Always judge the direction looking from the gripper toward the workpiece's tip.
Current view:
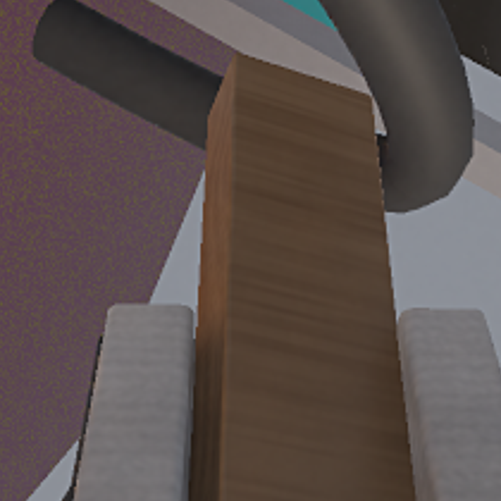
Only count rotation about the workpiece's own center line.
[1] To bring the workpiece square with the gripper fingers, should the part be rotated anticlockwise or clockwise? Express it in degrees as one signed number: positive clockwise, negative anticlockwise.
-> -19
